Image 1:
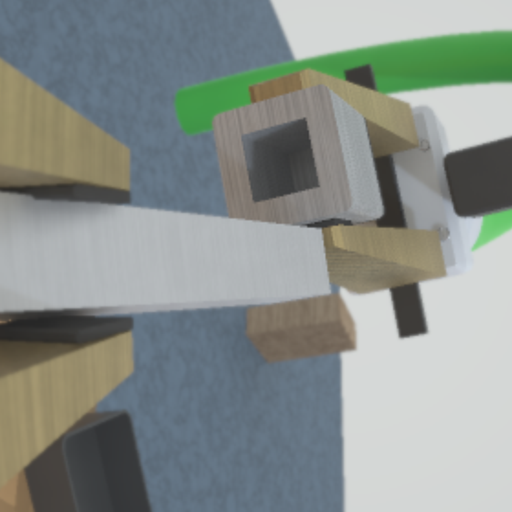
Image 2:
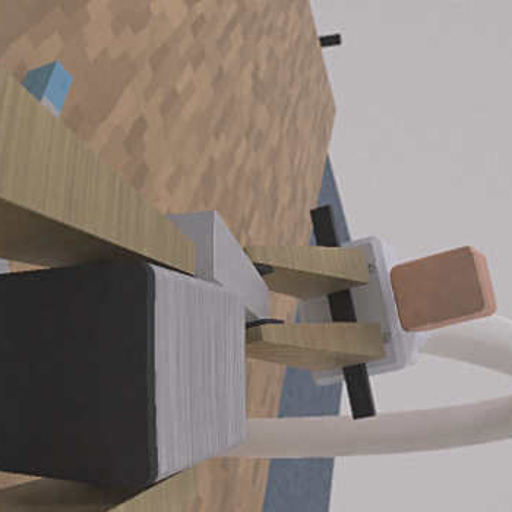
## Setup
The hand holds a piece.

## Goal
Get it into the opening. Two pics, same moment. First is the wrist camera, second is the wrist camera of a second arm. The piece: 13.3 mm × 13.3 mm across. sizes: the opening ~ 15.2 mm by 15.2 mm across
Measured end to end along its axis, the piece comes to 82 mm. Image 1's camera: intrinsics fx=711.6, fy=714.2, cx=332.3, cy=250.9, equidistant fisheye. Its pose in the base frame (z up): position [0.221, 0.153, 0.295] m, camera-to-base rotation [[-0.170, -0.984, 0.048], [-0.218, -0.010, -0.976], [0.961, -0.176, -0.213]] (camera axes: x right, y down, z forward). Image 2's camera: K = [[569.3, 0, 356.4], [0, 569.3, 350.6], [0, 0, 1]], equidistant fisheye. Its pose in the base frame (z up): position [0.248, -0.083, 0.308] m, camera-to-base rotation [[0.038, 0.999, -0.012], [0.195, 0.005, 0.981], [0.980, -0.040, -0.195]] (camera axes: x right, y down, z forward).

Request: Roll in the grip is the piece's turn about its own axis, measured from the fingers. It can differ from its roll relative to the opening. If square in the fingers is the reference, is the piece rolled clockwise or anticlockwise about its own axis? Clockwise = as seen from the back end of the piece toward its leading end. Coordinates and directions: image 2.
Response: anticlockwise
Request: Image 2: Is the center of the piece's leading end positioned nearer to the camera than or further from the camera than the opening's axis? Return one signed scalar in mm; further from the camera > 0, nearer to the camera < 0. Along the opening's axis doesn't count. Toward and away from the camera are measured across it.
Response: 4
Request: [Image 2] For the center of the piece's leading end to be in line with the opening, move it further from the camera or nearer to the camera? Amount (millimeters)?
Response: 4 mm nearer
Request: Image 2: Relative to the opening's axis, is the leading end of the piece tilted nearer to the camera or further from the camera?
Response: nearer
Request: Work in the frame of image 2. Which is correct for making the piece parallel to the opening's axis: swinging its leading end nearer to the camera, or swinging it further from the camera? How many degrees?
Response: 9 degrees further
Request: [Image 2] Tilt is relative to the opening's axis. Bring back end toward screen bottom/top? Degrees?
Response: Toward screen top, 5°
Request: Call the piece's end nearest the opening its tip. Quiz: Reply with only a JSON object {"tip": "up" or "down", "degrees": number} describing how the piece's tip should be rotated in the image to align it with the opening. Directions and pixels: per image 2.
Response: {"tip": "down", "degrees": 5}
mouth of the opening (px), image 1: (279, 160)
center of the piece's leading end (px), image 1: (298, 266)
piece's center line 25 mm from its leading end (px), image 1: (230, 265)
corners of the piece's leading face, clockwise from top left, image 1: (267, 240), (322, 228), (331, 293), (275, 303)
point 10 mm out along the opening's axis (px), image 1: (262, 154)
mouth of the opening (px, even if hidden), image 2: (175, 368)
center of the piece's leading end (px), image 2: (181, 245)
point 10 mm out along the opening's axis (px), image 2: (197, 367)
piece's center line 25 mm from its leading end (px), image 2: (210, 272)
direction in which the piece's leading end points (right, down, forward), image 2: [0.03, -0.07, -1.00]
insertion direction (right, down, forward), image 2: [-0.15, -0.01, -0.99]
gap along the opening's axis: 2 mm
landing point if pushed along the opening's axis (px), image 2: (177, 244)
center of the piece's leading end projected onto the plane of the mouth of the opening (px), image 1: (300, 266)
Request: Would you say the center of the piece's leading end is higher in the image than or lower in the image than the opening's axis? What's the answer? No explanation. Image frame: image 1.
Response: lower
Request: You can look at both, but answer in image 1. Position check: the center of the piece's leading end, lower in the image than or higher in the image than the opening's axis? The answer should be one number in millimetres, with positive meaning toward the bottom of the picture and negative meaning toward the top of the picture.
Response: 21
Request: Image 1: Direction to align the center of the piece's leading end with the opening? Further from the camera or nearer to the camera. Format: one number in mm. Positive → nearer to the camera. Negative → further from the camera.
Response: -9
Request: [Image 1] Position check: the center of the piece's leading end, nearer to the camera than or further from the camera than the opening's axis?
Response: nearer
